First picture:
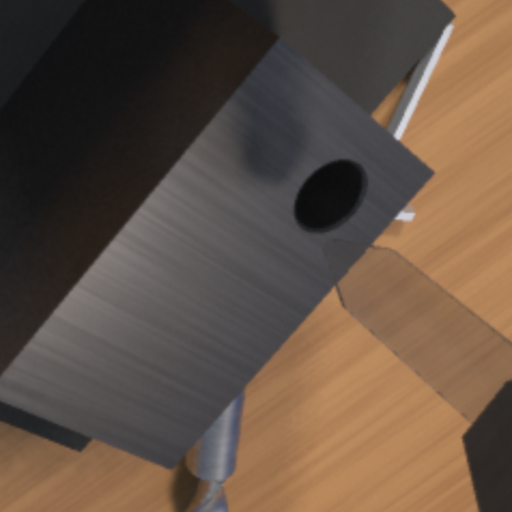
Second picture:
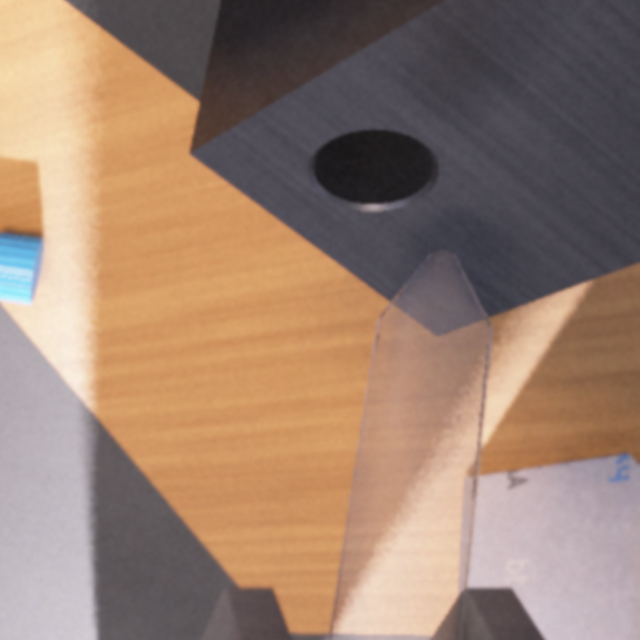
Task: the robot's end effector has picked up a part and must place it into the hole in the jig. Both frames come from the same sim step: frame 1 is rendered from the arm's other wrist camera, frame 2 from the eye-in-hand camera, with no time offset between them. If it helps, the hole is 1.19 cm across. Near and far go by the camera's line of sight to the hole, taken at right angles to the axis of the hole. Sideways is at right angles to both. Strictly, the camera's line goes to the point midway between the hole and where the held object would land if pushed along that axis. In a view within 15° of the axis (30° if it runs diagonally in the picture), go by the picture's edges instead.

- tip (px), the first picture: [330, 246]
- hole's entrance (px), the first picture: [330, 197]
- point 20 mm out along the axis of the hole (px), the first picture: [413, 270]
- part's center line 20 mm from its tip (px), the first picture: [425, 326]
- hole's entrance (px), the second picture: [372, 171]
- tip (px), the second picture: [442, 258]
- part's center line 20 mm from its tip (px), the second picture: [422, 418]
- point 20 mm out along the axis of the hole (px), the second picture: [356, 314]
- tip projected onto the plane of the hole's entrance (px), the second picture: [447, 179]
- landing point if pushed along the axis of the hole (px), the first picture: [288, 206]
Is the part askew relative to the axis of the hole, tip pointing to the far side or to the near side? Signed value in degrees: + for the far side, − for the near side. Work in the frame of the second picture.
-1
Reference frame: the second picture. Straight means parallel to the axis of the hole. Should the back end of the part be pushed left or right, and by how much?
Right, 2°
